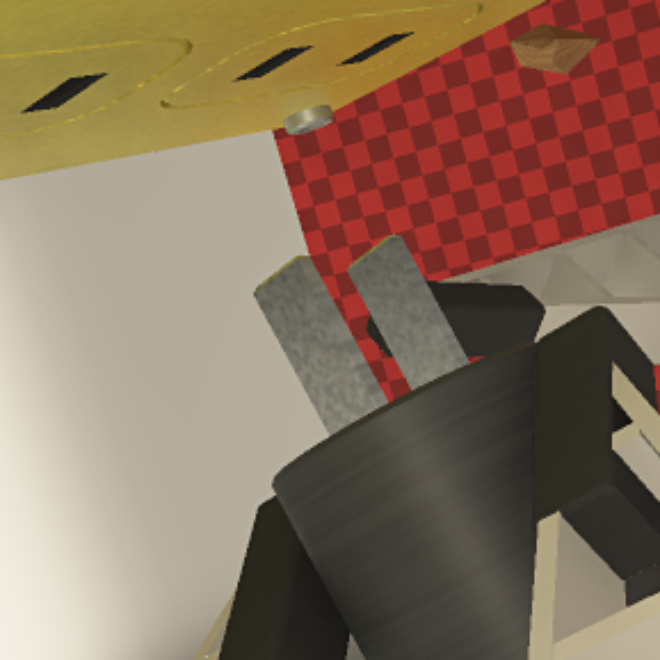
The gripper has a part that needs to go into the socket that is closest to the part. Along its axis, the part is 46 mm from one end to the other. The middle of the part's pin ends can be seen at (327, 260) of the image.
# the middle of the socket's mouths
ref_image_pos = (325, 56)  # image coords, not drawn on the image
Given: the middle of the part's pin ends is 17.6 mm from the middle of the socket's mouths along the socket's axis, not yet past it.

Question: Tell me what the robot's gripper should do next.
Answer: Swing the part's tail end 9° left and 9° to the far side, pivoting on its tip. Twist it 8° counterclockwise, as seen from its tail end. Shift the part 6 mm right and 5 mm to the far side. Then push it straight in.
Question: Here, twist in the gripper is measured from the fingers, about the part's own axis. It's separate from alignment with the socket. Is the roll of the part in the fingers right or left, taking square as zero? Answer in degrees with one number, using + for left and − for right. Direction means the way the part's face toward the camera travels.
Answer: 14
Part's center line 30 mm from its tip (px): (489, 558)
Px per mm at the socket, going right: 11.0
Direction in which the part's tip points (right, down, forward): [-0.48, -0.88, 0.01]
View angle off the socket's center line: 80°
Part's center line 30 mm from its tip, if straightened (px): (439, 574)
